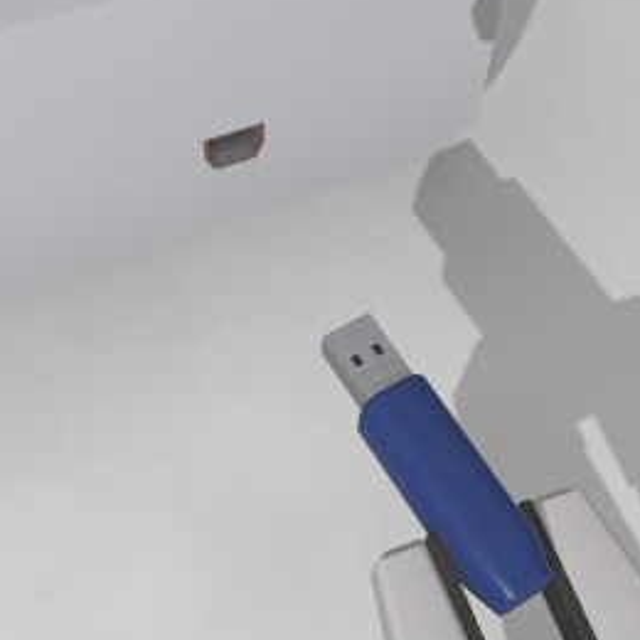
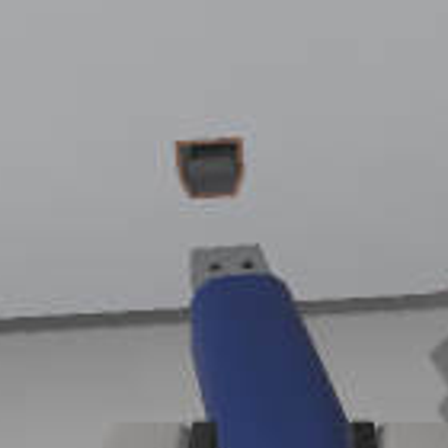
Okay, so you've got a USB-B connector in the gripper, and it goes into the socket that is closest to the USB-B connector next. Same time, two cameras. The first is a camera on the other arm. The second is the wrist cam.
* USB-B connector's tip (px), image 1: (343, 336)
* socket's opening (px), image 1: (234, 147)
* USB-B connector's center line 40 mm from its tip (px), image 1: (503, 565)
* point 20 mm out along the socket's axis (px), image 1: (279, 253)
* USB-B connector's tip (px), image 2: (224, 274)
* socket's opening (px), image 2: (210, 168)
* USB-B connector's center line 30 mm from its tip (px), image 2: (271, 414)
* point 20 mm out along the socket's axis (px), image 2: (201, 223)
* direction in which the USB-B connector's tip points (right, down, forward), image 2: [-0.19, -0.25, 0.95]
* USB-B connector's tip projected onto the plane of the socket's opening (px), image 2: (236, 165)
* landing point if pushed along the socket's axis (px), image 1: (257, 139)

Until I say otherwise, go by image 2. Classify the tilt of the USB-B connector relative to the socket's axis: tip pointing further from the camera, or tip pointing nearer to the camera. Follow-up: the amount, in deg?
further, 2°

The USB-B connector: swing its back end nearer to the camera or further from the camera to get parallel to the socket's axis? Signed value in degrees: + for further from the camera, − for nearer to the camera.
+2

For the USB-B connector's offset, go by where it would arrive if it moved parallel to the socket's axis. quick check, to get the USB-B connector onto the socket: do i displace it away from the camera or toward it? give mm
away from the camera, 1.1 mm

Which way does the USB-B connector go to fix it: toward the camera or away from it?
Away from the camera, 1.1 mm.

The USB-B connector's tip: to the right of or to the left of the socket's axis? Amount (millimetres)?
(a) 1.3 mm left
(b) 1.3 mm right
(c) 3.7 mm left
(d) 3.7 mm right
d

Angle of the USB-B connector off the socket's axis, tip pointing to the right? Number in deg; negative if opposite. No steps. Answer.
-11

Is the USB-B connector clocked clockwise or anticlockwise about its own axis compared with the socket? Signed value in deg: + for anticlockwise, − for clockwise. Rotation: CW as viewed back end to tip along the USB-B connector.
-4
